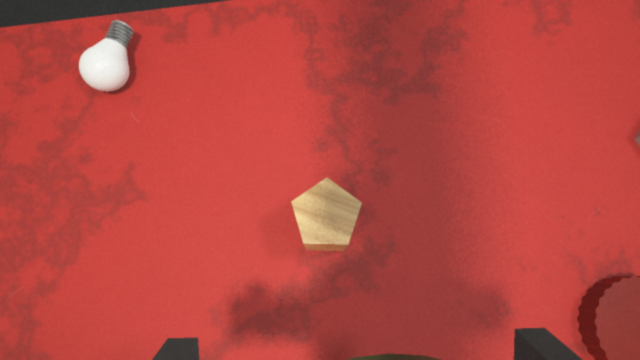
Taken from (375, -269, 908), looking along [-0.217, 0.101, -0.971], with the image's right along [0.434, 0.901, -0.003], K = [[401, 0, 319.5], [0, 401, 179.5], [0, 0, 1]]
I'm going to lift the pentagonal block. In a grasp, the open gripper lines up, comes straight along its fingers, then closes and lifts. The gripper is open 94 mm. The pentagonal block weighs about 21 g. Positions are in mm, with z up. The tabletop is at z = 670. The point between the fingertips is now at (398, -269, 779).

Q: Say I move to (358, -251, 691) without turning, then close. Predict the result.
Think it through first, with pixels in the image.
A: Open fingertips: (250, 237) and (424, 233)
Their height above the table: 21 mm
Way in: clear.
The fingers overlap it by 25 mm from their tips.
Width at the pads: 28 mm
Once gripped, the pads press on it about 20° from head-on.
Weight: about 21 g
Center of mass: (325, 220)
The pads can hold that.
Answer: It's held firmly, and lifts cleanly.

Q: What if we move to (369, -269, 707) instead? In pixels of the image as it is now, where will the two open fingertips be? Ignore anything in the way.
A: (221, 269) and (412, 264)

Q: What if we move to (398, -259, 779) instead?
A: (229, 339) and (539, 330)

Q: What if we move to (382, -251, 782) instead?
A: (232, 278) and (539, 269)

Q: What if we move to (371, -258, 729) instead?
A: (234, 262) and (448, 256)

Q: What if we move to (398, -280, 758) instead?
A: (186, 356) and (456, 348)

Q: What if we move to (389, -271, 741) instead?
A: (214, 317) and (451, 310)
